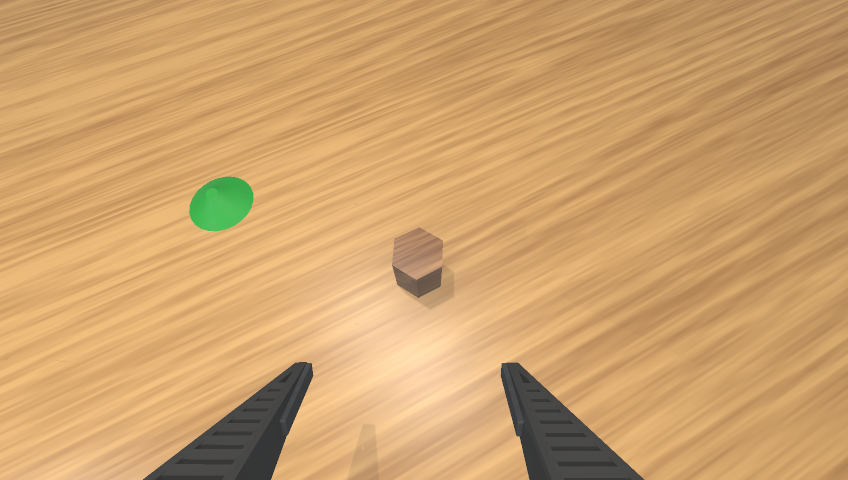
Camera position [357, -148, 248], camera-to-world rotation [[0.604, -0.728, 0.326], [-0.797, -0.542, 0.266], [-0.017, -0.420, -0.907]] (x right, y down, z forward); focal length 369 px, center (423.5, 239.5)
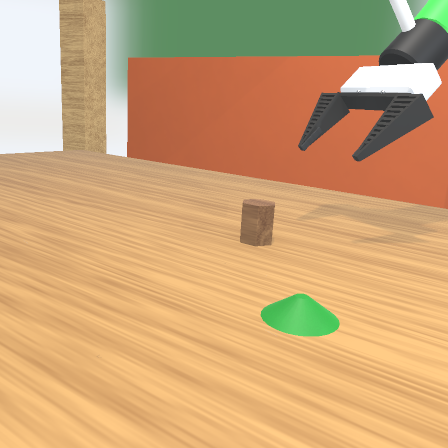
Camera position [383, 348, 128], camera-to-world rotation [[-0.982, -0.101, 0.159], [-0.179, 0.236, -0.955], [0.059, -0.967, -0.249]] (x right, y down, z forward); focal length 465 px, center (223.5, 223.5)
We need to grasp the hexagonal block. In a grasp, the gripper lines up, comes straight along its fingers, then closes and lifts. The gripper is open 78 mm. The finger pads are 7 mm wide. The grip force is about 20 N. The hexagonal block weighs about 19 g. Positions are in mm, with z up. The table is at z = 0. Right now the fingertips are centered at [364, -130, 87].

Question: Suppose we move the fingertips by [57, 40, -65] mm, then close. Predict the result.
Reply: It's held firmly, and lifts cleanly.
